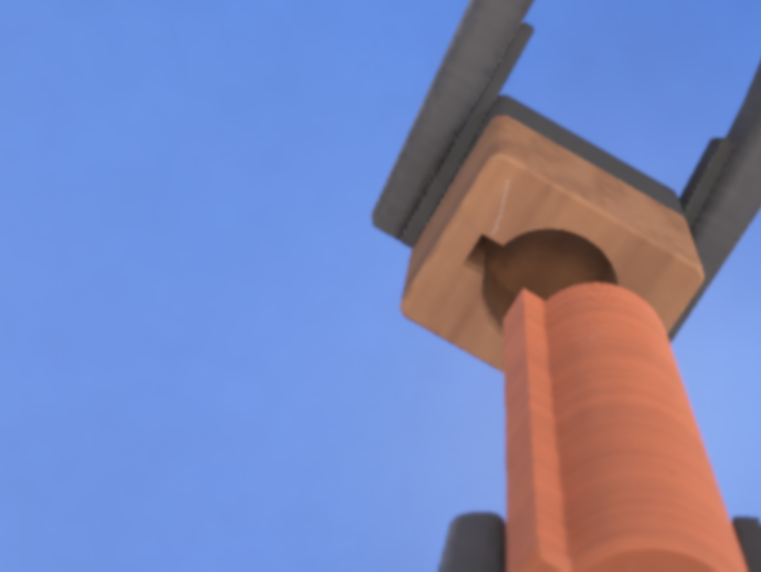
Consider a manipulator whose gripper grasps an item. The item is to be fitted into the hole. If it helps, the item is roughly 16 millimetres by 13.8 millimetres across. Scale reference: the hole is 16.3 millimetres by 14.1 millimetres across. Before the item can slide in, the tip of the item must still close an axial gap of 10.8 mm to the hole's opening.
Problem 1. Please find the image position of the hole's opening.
(550,293)
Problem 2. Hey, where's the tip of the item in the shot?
(595,350)
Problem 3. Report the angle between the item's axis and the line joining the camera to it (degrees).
21°
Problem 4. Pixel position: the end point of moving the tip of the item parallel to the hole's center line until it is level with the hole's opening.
(589,304)
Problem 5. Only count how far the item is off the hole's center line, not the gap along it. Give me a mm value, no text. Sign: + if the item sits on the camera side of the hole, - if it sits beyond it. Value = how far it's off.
-1.5
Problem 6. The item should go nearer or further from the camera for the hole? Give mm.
Nearer, 1.5 mm.
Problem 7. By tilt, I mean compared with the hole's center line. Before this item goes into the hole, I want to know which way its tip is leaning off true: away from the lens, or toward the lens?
Away from the lens
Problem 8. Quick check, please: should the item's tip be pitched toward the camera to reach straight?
Yes
